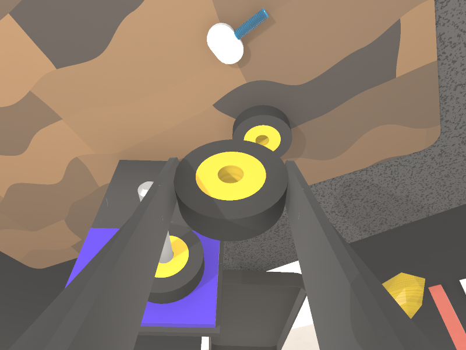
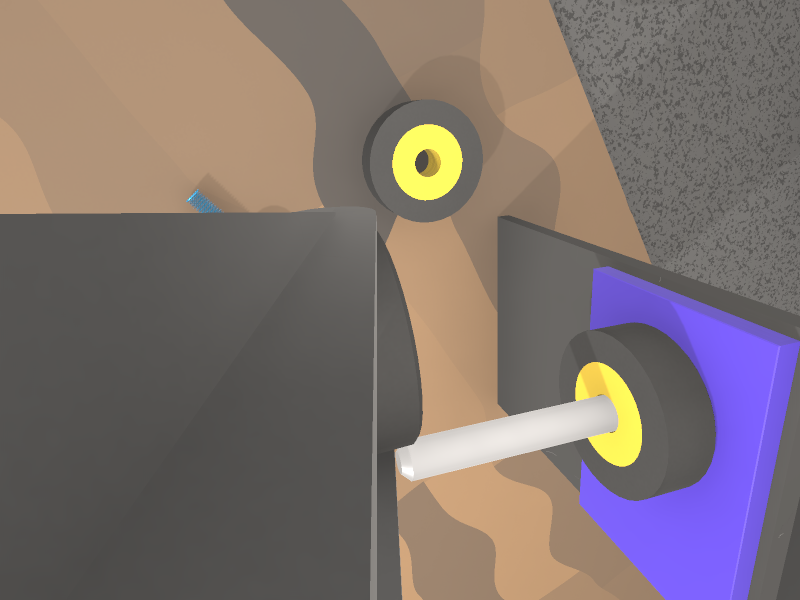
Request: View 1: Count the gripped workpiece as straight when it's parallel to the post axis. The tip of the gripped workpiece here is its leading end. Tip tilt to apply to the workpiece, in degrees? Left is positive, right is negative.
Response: +3°
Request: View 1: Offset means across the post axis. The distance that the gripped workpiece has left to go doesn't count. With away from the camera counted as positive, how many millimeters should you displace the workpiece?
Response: 14.3 mm
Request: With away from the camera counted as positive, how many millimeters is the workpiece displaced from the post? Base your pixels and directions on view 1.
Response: -14.3 mm
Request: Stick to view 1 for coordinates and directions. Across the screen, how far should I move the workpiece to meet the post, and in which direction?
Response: 32.6 mm to the left
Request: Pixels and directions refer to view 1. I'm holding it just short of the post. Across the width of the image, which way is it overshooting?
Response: To the right.
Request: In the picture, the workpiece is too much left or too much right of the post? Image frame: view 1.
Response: Too much right
